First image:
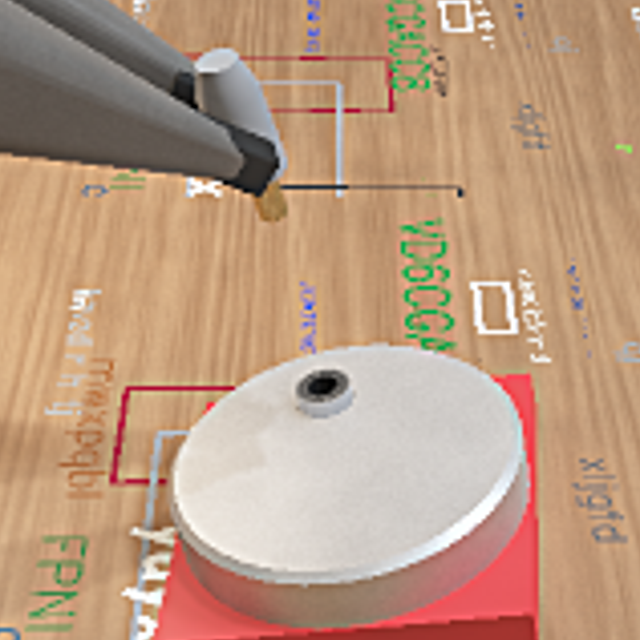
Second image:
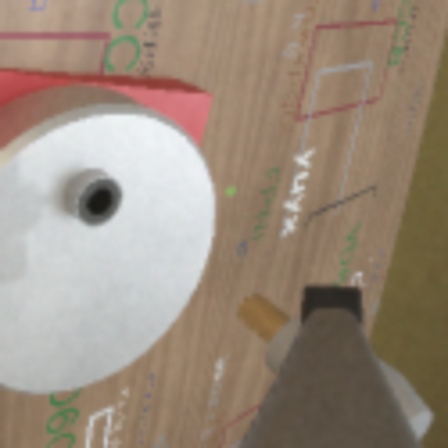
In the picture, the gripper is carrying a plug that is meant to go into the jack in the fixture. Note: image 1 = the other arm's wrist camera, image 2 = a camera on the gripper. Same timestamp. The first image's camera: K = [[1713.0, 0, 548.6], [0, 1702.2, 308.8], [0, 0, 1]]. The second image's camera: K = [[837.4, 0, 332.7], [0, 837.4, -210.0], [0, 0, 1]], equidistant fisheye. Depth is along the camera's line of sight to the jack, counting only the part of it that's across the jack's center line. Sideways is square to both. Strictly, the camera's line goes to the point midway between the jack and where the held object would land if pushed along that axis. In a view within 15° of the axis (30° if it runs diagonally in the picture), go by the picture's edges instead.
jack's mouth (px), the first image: [322, 386]
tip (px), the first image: [275, 216]
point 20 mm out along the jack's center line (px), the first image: [303, 305]
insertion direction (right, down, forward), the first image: [0.11, 0.80, 0.59]
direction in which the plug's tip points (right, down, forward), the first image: [0.18, 0.73, 0.66]
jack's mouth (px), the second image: [99, 201]
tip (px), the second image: [247, 304]
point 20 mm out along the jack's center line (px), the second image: [166, 247]
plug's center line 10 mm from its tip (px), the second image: [289, 339]
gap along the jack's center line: 41.0 mm
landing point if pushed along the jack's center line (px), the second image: [94, 203]
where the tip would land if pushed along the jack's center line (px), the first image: [317, 387]

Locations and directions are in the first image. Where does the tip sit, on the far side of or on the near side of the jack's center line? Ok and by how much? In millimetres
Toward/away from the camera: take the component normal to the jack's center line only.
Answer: 0.1 mm to the near side

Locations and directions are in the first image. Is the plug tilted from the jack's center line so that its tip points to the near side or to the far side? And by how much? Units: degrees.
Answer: 5 deg to the far side

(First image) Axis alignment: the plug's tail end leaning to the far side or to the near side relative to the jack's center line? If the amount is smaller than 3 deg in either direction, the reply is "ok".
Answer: near side

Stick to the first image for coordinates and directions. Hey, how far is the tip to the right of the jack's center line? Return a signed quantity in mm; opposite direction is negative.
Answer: -1.1

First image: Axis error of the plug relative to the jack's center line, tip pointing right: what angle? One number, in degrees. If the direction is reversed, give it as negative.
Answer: 6
